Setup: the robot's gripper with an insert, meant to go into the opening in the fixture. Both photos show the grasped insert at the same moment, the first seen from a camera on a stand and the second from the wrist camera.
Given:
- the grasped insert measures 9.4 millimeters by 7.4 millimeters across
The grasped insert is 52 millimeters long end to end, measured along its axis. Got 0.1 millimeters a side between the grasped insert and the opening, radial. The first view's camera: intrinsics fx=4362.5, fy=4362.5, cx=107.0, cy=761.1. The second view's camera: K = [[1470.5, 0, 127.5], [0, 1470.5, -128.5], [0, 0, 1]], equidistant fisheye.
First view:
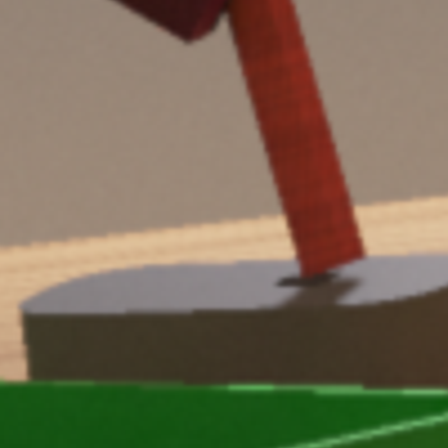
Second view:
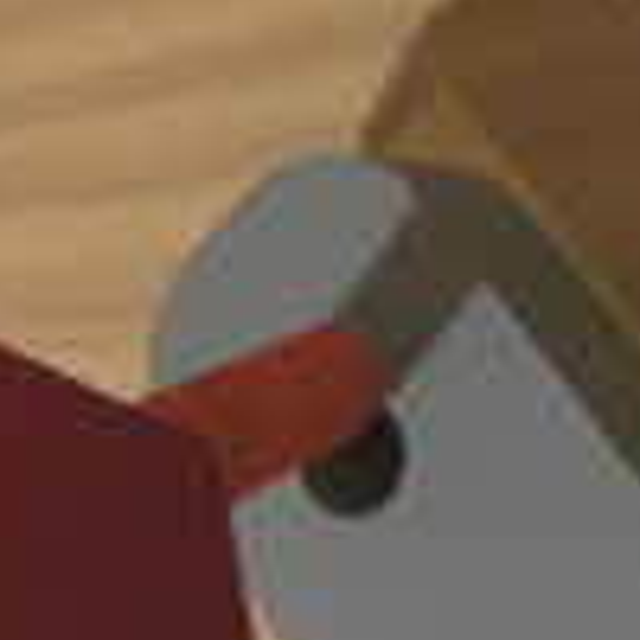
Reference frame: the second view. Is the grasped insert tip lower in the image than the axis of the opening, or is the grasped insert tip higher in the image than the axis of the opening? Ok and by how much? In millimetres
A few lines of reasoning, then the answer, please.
Tip at (318,382), opening at (349,453)
Gap along the axis ≈ 2.1 mm
Pushed straight in, it lands at (335,380)
Its miss has a component of 74.3 px up in the image
Scale that way ≈ 13.54 px/mm
Offset = 74.3 / 13.54 = 5.5 mm
Answer: higher, 5.5 mm
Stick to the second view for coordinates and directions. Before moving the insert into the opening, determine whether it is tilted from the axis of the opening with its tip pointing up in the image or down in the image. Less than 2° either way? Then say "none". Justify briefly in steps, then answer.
Tip at (318,382)
10 mm back along its center line: (242,419)
If it were straight, that would be at (229,390)
The difference has a component of 31.0 px down in the image
At about 14.82 px/mm, that's 31.0 / 14.82 = 2.1 mm
Its back end leans asin(2.1 / 10) = 12° that way, so its tip points up in the image
Answer: up
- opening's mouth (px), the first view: (311,279)
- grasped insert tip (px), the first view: (337,266)
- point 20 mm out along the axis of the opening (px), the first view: (294,123)
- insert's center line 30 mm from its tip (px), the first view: (270,35)
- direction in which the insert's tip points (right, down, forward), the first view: [0.29, 0.95, 0.13]
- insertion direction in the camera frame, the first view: [0.12, 0.95, 0.28]
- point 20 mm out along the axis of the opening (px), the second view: (162,481)
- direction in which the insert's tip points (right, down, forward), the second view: [0.60, 0.03, 0.80]
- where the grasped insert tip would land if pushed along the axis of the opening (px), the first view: (339,282)
